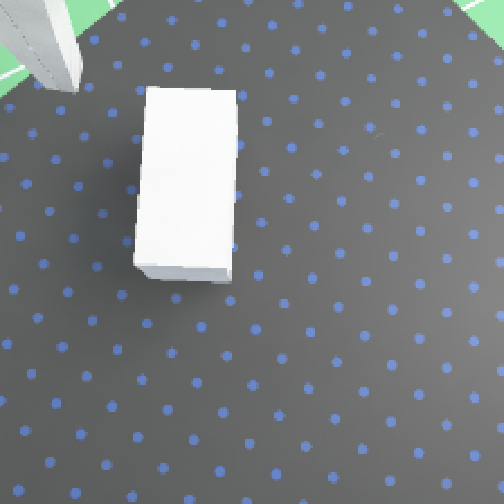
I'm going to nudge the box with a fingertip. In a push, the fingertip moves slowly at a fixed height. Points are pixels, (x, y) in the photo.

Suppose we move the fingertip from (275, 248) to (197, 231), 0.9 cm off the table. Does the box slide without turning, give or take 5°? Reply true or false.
false
